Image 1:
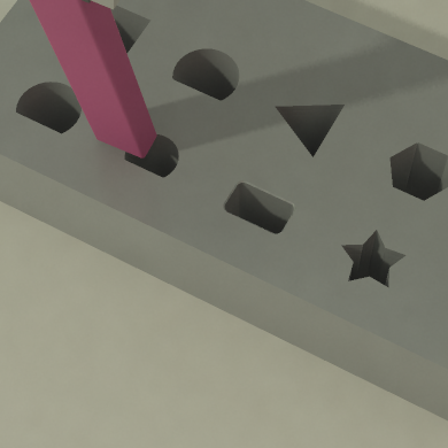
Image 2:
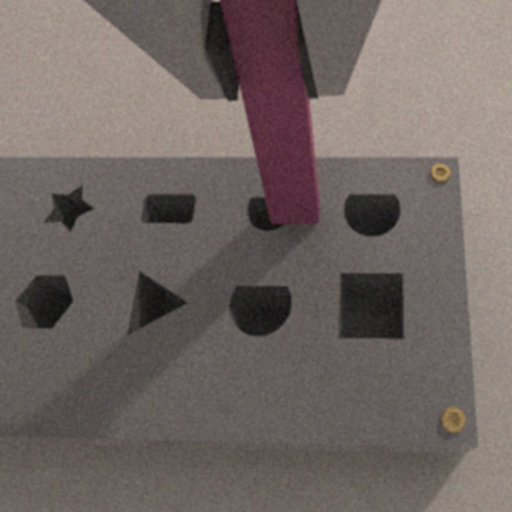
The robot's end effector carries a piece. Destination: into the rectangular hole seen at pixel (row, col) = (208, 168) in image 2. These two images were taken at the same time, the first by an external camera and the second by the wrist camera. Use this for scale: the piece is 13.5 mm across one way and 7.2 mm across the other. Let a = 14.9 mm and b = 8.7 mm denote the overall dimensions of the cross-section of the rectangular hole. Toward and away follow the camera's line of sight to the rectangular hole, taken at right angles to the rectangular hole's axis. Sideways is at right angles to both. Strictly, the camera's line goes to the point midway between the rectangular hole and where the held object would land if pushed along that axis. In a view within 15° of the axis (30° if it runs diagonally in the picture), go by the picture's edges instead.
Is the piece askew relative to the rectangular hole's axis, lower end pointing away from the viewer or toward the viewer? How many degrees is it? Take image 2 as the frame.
toward, 4°
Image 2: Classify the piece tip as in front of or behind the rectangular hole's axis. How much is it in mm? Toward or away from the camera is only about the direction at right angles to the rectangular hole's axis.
in front, 21 mm
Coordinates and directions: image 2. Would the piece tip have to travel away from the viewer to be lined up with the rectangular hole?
yes
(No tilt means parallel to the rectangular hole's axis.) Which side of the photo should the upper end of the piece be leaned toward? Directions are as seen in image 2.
The left.
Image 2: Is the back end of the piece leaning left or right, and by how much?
Right, 5°
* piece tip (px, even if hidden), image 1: x=127, y=137
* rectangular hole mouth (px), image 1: x=259, y=207
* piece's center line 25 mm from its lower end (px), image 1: x=103, y=81
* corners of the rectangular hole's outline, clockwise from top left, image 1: x=240, y=179, x=296, y=205, x=279, y=235, x=222, y=208
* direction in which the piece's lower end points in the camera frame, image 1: [0.09, 0.31, 0.95]
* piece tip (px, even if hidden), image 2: x=295, y=213
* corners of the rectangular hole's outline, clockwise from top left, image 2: x=145, y=194, x=196, y=194, x=191, y=223, x=139, y=223
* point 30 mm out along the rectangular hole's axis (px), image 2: x=133, y=162
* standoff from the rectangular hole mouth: 1 mm
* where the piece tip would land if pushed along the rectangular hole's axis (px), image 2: x=295, y=214
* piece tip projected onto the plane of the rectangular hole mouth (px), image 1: x=127, y=139
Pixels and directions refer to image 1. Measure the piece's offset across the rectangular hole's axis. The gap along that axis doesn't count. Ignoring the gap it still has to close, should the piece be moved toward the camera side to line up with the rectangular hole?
Yes
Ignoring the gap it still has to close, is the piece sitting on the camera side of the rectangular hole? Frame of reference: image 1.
No
